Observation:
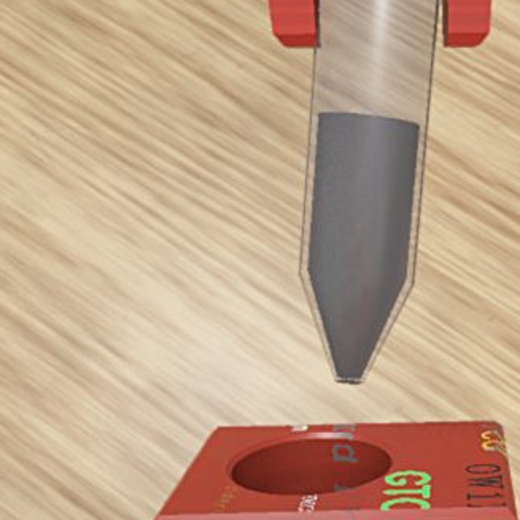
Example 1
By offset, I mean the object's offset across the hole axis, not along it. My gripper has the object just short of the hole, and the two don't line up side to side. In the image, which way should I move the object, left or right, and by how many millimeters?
Left, 6.1 mm
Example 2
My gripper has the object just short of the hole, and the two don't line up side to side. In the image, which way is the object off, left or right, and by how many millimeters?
Right, 6.1 mm
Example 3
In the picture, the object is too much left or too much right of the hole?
Too much right
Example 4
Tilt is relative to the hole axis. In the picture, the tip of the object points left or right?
left
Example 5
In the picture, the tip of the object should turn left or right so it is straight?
right
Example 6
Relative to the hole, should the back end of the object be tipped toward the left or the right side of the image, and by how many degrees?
Toward the left side, 7.6 degrees
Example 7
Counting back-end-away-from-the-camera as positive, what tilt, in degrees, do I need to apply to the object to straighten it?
-7.6 degrees
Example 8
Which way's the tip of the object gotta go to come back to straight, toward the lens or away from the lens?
Away
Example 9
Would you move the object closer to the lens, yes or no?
Yes
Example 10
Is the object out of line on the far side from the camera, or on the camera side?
On the far side from the camera, 33.2 mm.
